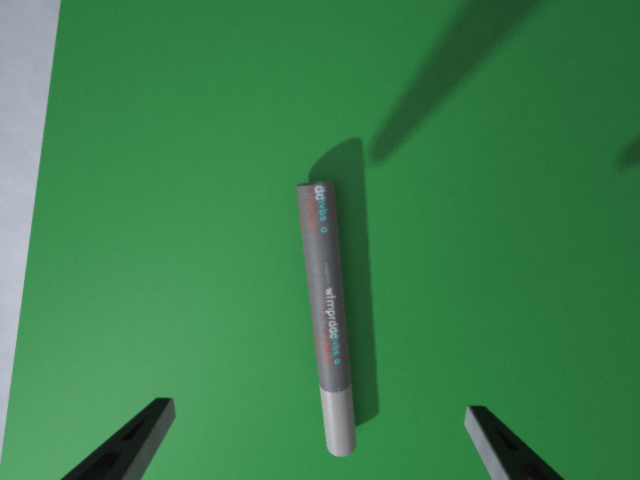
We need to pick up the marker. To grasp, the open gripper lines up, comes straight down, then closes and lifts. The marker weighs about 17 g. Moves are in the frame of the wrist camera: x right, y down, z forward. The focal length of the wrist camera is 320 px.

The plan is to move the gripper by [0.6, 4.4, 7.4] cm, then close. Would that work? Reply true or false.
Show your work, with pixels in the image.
Open fingertips: [247, 416] and [413, 421]
Their height above the table: 0.5 cm
Way in: clear.
The fingers overlap it by 1.1 cm from their tips.
Width at the pads: 1.6 cm
Once gripped, the pads press on it head-on.
Weight: about 17 g
Center of mass: [329, 329], 5.7 cm horizontally from the middle of where it's gripped
The pads can hold that.
Answer: true

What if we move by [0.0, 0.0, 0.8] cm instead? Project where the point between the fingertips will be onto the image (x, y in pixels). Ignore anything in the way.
[319, 397]
